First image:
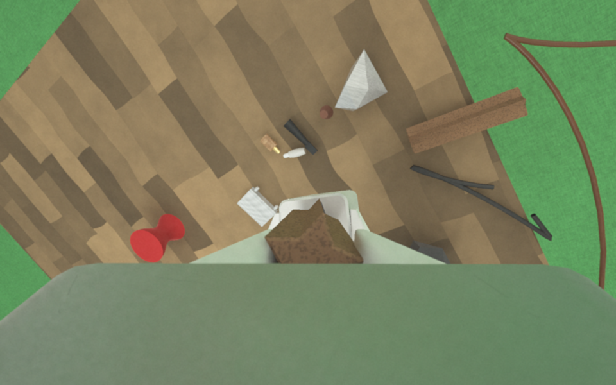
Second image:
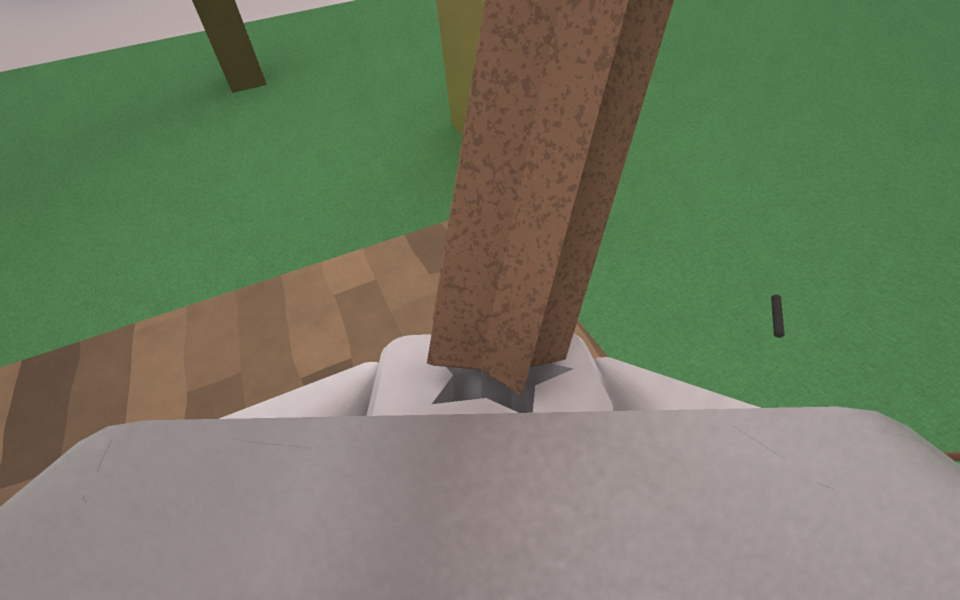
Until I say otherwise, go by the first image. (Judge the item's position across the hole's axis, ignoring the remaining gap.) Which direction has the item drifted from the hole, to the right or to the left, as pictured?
It has drifted to the left.

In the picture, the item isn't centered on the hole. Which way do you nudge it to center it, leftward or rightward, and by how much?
Rightward, 1.4 mm

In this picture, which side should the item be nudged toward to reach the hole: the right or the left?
It should be nudged toward the right.

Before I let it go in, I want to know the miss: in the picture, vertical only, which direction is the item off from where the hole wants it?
Up

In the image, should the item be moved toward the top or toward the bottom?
Bottom

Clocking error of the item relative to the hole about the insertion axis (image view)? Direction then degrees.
CW 2 deg

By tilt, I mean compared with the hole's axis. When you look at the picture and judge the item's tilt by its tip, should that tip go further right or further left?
The tip should go further right.

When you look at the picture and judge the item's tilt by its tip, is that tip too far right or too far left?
The tip is too far left.

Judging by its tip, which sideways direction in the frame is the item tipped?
Left
